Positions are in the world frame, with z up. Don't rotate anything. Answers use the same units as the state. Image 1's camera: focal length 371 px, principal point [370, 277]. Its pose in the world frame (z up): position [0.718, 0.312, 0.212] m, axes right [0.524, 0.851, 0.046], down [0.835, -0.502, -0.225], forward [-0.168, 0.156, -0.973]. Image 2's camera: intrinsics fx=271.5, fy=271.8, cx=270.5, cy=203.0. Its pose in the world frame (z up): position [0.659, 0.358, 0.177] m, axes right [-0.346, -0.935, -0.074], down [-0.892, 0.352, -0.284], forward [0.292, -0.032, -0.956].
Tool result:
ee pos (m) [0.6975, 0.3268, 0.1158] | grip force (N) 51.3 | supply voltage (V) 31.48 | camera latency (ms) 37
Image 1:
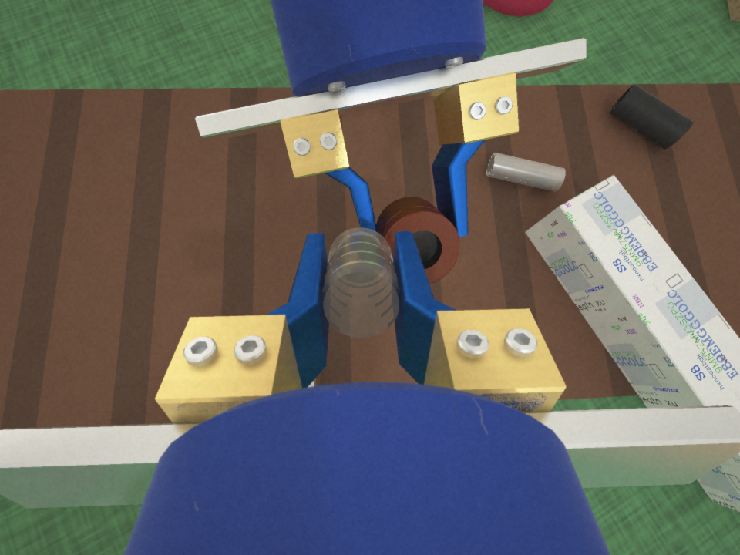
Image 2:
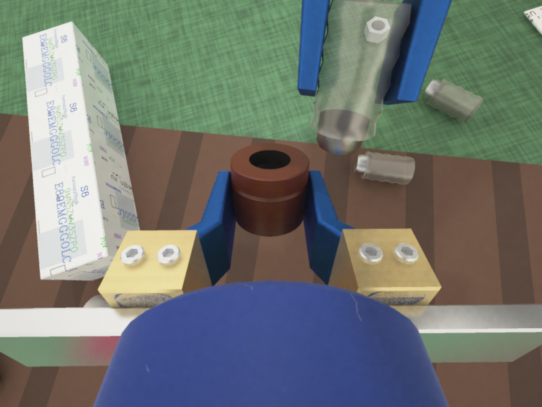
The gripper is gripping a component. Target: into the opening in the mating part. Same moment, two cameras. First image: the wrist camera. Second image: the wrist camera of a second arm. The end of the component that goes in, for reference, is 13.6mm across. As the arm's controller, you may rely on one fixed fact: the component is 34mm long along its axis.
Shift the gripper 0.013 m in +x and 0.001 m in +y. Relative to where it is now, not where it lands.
[0.0130, 0.0010, 0.0000]
